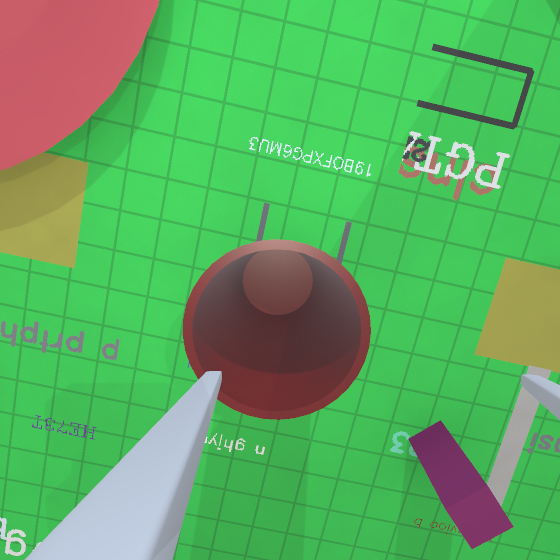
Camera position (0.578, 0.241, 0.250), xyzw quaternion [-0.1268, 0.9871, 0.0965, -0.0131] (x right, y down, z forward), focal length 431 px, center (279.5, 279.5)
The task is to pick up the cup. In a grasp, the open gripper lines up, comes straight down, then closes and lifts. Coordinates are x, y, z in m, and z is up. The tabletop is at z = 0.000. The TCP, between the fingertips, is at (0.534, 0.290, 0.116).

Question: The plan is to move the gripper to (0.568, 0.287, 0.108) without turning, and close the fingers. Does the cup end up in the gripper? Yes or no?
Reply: No

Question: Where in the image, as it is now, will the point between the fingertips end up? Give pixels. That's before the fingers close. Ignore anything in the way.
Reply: (273, 334)

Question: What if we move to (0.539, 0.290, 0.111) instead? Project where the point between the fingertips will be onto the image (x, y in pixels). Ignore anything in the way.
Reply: (355, 368)

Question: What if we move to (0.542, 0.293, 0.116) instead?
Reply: (344, 379)
